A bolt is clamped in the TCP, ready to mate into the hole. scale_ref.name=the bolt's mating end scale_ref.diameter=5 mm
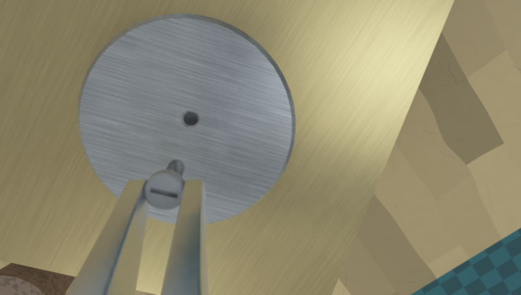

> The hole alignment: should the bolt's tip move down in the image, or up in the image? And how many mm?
up, 5 mm
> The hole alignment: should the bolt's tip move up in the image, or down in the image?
up
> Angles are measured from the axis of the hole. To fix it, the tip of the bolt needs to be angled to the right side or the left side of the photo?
It needs to be angled to the right side.
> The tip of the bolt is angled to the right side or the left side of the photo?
It is angled to the left side.
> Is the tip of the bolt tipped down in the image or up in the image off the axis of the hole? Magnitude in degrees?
down, 1°
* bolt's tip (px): x=176, y=167
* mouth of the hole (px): x=190, y=119
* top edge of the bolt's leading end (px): x=176, y=159
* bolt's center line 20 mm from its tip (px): x=164, y=192
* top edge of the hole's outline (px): x=190, y=111
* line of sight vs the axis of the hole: 14°
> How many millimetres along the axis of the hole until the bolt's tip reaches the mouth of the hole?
Unclear when looking along the axis: probably 36 to 52 mm. A side view would help.
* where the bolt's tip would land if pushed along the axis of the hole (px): x=197, y=130
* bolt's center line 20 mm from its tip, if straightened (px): x=161, y=194
